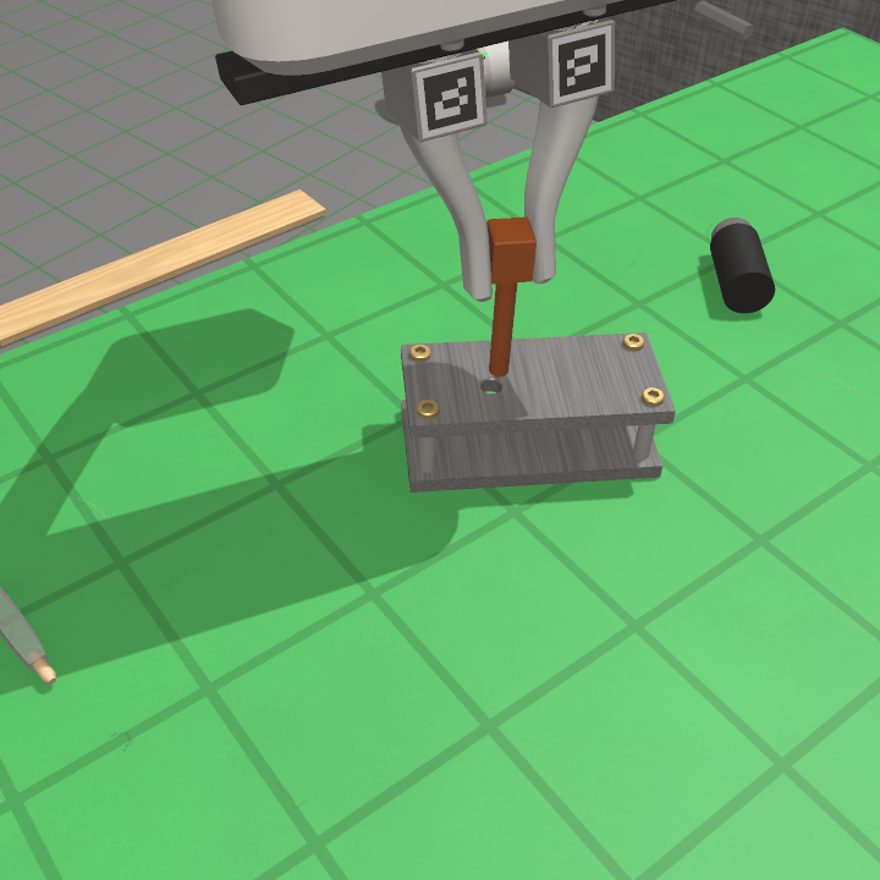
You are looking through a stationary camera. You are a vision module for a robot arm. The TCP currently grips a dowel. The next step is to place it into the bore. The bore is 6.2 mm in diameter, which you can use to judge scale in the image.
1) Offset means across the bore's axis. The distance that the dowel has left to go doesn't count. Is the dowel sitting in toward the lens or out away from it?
out

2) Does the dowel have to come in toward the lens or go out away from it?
in

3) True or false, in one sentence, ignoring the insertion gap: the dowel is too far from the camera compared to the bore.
True, it is too far from the camera.

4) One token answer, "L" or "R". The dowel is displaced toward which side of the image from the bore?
R

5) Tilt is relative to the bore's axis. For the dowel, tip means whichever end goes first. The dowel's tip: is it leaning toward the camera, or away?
away

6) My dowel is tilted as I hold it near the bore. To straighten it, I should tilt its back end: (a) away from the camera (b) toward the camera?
a

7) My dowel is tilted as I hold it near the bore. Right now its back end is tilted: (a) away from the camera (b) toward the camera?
b
